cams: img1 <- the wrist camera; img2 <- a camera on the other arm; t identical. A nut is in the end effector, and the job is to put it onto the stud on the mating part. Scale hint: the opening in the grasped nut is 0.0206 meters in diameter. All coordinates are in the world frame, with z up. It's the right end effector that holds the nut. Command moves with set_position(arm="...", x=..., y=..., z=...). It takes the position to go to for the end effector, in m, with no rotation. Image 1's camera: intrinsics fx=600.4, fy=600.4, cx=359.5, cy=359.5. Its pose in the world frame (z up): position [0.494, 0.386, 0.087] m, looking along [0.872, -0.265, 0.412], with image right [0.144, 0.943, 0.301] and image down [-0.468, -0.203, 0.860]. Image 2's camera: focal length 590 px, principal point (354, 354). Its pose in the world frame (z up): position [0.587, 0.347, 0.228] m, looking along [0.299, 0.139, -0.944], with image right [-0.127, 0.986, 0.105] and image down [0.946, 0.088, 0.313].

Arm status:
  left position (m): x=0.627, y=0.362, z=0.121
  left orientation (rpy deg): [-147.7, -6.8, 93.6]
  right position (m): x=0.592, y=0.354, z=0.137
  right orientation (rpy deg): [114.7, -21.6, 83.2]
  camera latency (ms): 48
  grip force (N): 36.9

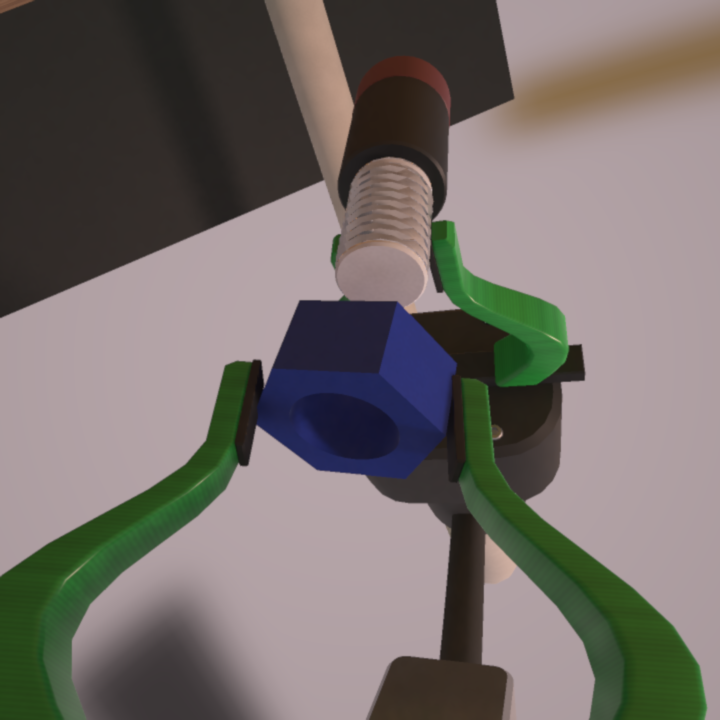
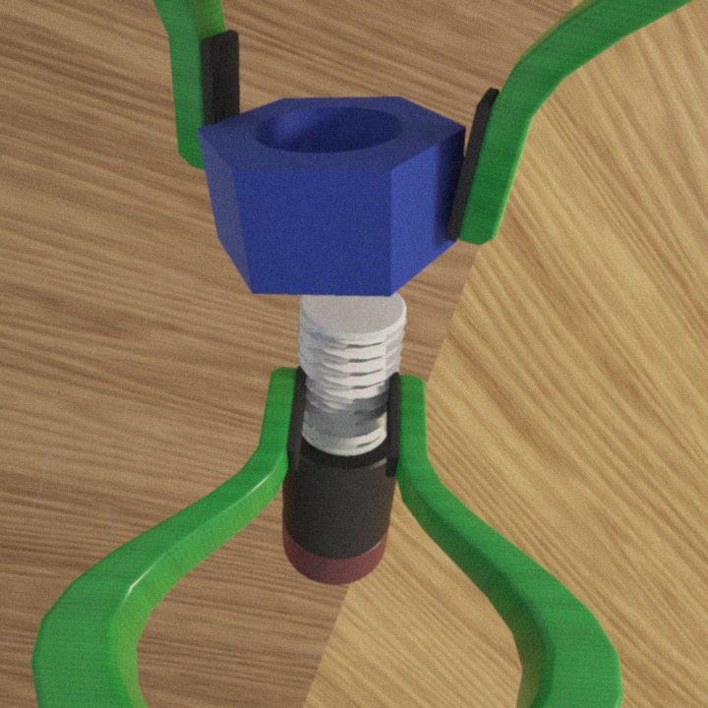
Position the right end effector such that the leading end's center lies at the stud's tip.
set_position(arm="right", x=0.604, y=0.359, z=0.126)
